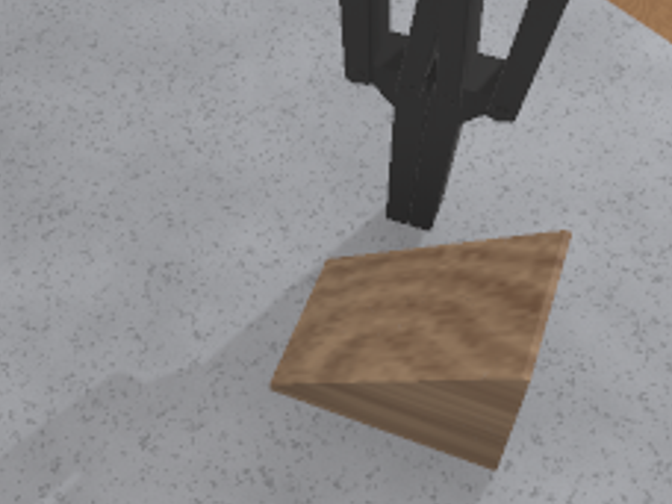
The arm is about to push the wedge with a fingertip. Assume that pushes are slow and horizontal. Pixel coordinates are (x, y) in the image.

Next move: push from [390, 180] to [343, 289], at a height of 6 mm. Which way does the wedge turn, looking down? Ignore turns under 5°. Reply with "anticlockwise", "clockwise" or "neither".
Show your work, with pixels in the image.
In the image, it goes mostly down.
The center of mass is at [444, 340]. Projected to the push's height, it's at [440, 360].
The push's line passes left of the center of mass.
Pushing down, left of the center of mass, turns it counterclockwise.
Answer: anticlockwise
